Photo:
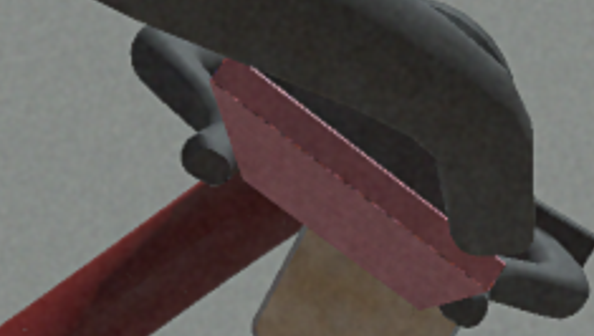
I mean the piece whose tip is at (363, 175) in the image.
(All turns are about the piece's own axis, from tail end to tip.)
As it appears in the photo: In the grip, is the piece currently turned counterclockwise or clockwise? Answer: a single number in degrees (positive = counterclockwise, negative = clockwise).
-8
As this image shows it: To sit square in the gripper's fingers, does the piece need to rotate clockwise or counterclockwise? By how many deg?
Counterclockwise, 8°
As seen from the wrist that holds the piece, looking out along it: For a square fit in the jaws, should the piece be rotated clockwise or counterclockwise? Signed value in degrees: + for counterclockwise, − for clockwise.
-8
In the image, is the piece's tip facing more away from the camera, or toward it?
Toward
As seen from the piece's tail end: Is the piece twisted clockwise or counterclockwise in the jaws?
Counterclockwise
